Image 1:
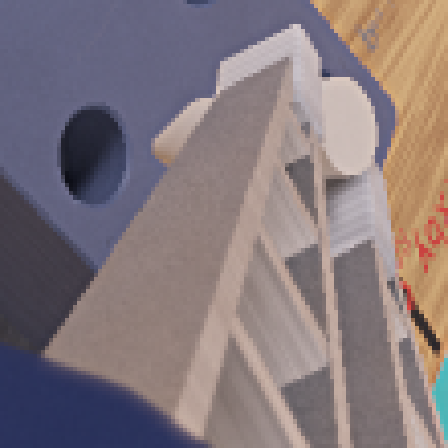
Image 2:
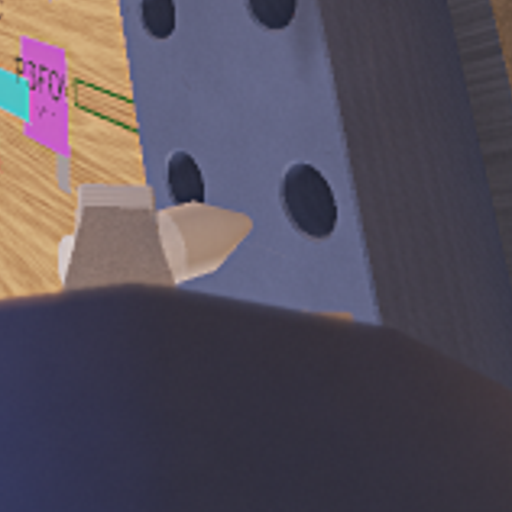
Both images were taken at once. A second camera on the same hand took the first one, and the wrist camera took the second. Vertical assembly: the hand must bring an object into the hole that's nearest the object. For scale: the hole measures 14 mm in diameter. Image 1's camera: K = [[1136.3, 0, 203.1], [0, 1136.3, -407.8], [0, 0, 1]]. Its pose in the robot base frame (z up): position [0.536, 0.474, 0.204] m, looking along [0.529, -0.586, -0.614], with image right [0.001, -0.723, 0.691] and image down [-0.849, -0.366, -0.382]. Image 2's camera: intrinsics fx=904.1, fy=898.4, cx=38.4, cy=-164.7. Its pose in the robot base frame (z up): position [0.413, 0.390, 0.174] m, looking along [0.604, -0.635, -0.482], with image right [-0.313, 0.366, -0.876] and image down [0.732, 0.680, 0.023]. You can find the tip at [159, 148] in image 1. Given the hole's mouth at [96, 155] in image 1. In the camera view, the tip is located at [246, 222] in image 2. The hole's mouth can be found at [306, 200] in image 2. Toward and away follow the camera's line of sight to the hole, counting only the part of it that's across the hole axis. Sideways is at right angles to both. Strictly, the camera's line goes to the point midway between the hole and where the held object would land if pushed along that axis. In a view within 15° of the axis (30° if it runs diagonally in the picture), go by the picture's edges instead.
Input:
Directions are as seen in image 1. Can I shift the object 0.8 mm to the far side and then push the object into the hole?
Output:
Yes. It's already straight, so go ahead.
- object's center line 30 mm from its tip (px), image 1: [306, 130]
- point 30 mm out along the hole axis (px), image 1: [227, 139]
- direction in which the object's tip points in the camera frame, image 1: [-0.69, 0.38, 0.61]
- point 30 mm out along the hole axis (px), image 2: [183, 236]
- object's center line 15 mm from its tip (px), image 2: [182, 241]
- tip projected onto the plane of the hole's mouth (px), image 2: [309, 203]
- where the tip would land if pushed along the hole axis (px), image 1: [92, 156]
